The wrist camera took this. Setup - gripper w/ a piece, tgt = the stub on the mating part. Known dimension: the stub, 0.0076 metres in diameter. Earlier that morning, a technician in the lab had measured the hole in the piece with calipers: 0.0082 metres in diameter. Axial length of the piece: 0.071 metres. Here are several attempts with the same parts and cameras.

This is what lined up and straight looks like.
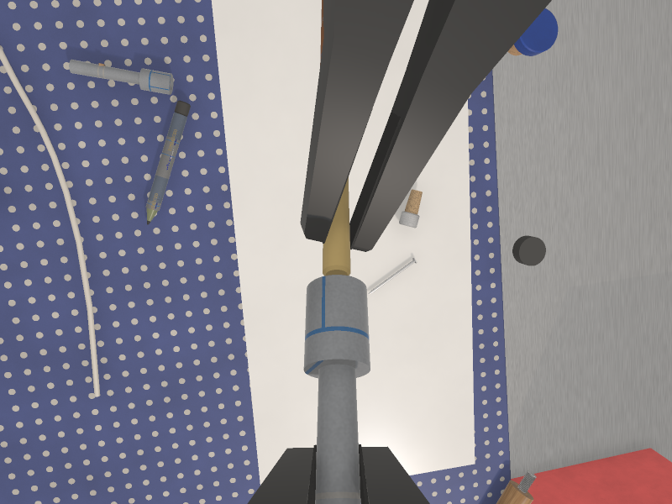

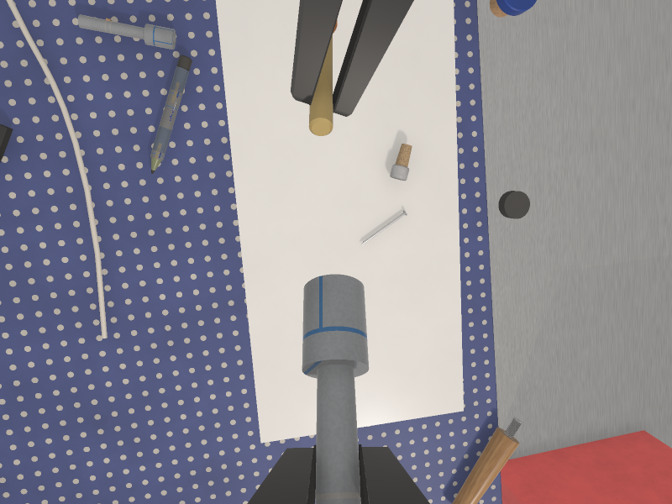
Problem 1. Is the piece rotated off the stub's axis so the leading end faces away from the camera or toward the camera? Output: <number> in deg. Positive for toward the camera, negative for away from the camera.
0
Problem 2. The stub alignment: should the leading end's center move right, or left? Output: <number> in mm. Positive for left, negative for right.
4
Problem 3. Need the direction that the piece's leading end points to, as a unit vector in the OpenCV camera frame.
[-0.03, -0.85, 0.53]
